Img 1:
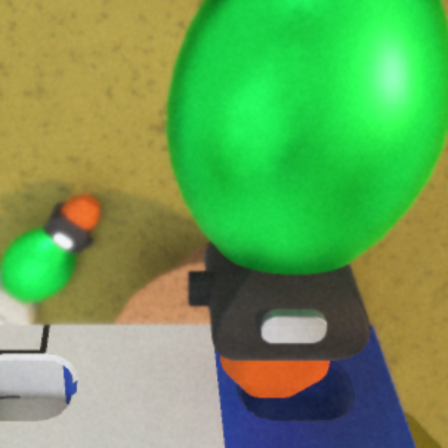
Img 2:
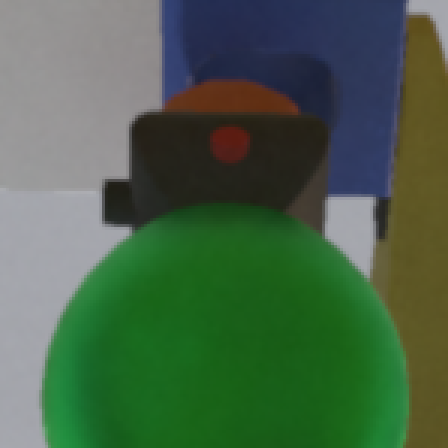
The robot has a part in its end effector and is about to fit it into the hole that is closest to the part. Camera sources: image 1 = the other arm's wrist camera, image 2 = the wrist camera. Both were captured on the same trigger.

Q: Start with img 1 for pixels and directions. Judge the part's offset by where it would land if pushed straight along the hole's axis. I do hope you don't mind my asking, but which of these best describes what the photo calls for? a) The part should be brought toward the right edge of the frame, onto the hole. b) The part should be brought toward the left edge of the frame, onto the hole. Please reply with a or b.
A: a

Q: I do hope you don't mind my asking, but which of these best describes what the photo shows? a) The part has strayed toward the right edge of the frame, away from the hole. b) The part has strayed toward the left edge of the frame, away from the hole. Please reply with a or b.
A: b
